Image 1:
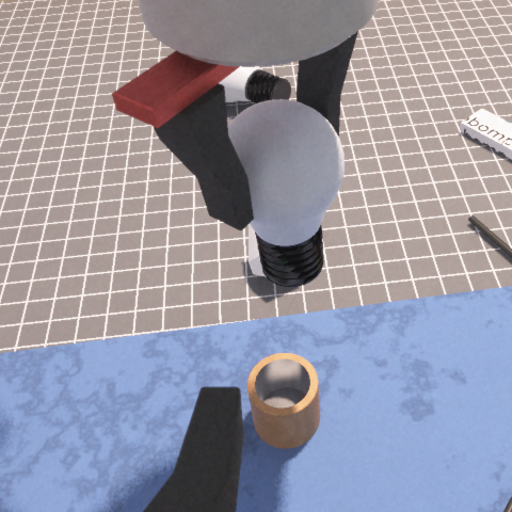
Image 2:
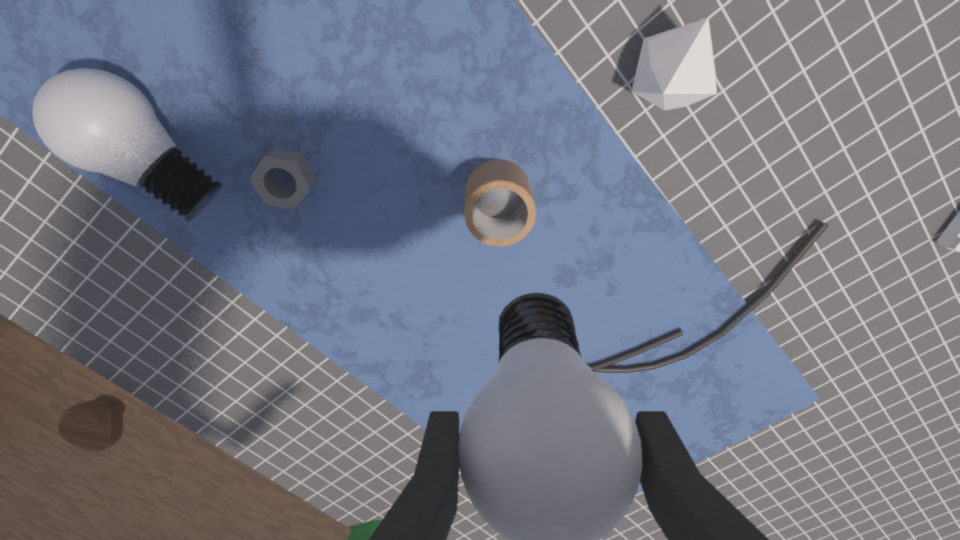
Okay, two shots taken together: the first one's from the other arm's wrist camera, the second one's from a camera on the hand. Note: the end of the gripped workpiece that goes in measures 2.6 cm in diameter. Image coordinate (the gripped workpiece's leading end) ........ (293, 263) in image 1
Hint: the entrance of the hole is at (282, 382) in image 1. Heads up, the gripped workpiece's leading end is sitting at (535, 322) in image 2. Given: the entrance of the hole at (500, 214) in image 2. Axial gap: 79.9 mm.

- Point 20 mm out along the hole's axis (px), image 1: (279, 358)
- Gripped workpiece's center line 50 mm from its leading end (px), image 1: (281, 173)
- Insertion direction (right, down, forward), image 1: [0.04, 0.73, 0.68]
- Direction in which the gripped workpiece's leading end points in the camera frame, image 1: [0.07, 0.71, 0.70]
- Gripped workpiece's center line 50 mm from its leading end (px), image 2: (546, 435)
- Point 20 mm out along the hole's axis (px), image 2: (501, 233)
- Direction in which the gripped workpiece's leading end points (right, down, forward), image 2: [0.04, -0.50, 0.87]
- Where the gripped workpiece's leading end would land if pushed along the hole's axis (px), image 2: (519, 224)
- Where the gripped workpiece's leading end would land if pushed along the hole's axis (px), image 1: (302, 372)

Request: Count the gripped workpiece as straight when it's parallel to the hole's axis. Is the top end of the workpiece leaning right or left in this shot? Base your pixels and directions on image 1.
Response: Left.

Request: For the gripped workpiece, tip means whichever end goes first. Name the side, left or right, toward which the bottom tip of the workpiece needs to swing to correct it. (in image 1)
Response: left

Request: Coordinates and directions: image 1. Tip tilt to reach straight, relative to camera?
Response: 1.7° toward the camera.

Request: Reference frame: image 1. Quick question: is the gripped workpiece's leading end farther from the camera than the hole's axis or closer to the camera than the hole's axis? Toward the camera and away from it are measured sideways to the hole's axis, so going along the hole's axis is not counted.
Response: Farther

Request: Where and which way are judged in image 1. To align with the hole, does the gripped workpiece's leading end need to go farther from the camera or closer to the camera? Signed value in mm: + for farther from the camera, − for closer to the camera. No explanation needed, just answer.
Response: -4.1

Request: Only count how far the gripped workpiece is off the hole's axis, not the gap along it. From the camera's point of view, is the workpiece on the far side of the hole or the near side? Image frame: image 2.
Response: The far side

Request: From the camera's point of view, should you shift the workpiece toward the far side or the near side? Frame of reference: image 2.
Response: The near side

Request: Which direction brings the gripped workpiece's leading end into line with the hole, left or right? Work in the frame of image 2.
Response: Left

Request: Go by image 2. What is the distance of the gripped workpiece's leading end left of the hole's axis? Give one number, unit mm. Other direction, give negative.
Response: -8.9
